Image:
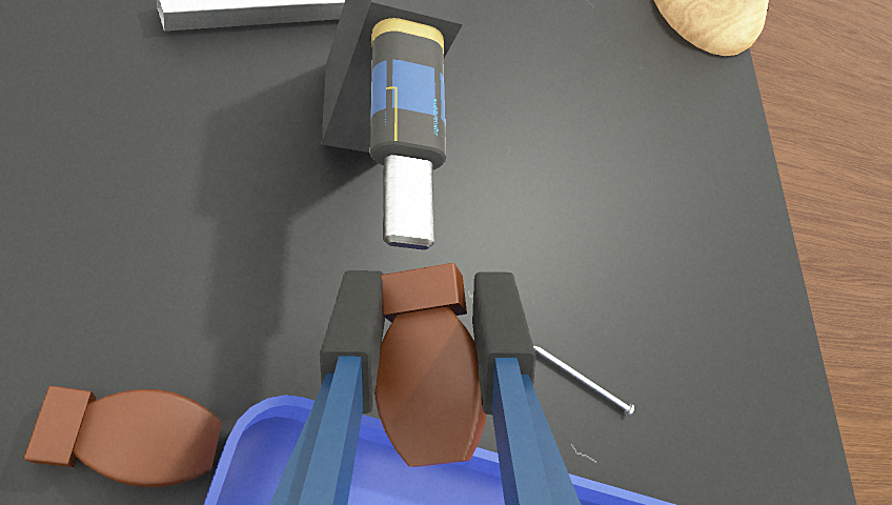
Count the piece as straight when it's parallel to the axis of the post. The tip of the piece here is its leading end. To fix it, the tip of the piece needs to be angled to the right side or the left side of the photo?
It needs to be angled to the right side.
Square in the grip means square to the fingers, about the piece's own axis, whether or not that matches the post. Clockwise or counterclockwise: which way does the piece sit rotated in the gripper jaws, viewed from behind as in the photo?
Counterclockwise
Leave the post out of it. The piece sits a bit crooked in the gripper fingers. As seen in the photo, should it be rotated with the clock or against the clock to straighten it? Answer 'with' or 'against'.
with
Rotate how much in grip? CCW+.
-14°
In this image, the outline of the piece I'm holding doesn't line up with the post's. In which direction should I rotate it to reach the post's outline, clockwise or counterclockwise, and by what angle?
Clockwise, 33°.
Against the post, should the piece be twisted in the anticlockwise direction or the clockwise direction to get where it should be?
clockwise
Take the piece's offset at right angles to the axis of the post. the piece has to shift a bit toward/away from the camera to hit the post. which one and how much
toward, 2 mm
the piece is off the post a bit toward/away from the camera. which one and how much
away, 2 mm
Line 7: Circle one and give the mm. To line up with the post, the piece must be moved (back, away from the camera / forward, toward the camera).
Forward, toward the camera, 2 mm
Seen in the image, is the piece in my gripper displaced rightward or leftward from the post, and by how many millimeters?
Rightward, 3 mm
